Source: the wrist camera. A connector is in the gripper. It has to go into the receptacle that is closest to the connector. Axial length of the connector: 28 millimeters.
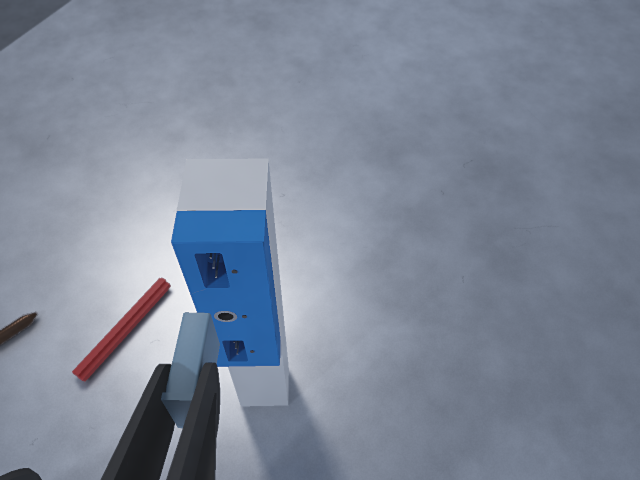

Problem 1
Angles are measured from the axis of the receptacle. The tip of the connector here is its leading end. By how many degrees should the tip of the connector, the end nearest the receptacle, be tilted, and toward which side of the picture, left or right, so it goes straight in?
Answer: 3° to the left
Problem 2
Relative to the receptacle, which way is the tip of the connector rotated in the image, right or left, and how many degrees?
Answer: Right, 3 degrees
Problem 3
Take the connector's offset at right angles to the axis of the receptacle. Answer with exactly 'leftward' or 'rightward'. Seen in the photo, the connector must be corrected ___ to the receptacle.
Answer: rightward
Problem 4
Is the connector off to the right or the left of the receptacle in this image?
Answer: The left
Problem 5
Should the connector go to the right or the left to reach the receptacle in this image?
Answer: The right
